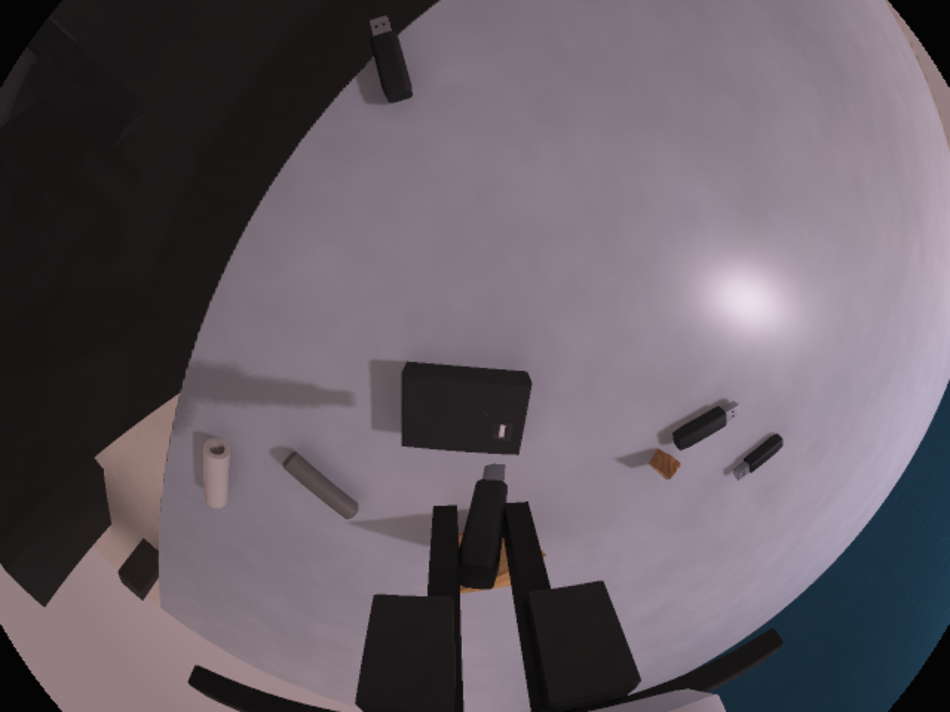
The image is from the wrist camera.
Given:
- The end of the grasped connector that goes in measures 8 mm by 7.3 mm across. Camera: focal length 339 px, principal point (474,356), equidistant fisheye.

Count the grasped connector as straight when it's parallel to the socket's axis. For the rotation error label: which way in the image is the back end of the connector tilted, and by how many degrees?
Left, 9°
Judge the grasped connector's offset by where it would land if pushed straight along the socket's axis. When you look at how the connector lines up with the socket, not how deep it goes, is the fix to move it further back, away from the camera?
Yes
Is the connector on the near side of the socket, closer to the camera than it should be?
Yes
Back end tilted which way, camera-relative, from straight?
Toward the camera.
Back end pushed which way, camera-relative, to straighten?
Away from the camera.
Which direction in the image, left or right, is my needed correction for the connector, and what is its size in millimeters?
Right, 5 mm
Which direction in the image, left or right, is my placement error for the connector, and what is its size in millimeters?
Left, 5 mm
